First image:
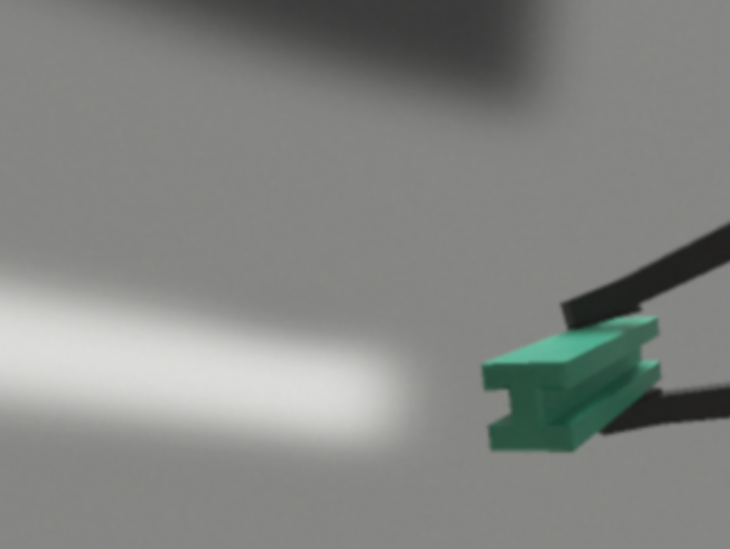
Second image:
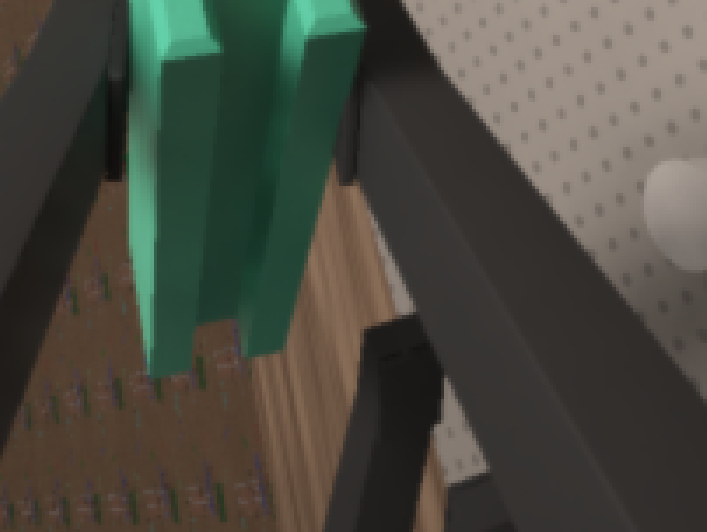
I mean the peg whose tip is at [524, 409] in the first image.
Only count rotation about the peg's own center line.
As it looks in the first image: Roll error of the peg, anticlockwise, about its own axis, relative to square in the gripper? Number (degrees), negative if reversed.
-11
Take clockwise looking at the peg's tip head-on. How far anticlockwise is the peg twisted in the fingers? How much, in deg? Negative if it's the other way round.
-11
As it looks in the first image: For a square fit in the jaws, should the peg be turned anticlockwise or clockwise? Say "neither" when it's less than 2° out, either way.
anticlockwise
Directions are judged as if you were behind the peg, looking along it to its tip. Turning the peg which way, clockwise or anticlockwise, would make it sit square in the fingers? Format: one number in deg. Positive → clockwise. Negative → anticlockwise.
11
